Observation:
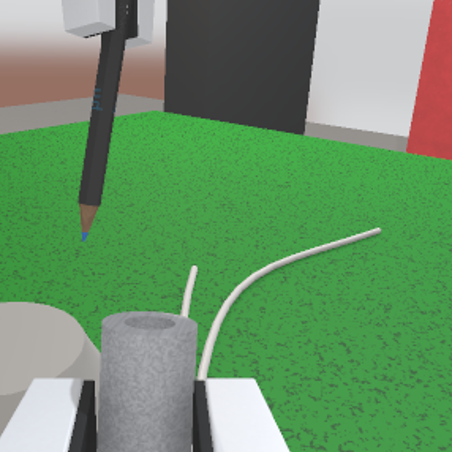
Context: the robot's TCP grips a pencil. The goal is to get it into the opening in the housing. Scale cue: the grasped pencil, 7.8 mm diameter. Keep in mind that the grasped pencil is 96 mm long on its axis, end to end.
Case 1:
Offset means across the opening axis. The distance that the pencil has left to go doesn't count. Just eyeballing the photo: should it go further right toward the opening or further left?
It should go further right.
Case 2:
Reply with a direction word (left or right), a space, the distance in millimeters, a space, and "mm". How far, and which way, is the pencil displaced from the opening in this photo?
left 15.1 mm
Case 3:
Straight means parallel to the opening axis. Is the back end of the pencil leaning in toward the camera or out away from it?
toward
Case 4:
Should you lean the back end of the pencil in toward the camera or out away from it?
away
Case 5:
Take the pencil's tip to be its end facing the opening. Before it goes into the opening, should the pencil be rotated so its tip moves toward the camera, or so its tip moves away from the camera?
It should be rotated so its tip moves toward the camera.
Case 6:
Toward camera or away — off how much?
94.7 mm away from the camera.
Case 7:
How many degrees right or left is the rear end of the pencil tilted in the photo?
6° right.
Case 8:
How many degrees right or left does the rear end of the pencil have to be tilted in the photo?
6° left.
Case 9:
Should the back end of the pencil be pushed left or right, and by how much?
Left, 6°
